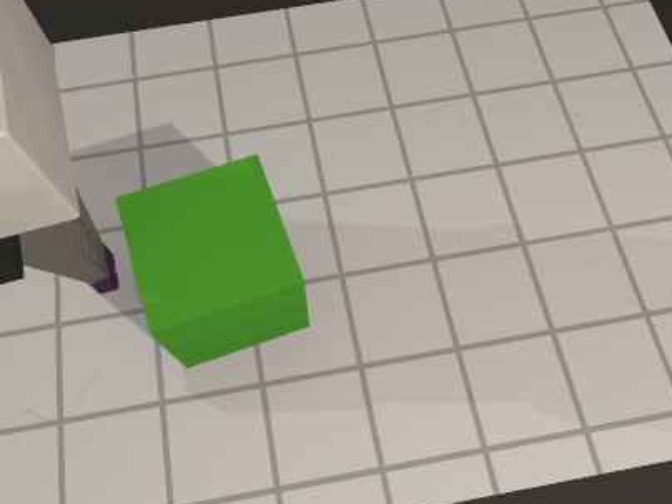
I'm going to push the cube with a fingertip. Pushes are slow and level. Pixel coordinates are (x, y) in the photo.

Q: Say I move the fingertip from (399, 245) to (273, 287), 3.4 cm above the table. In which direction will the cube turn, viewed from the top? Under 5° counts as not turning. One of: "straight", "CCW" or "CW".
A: CW
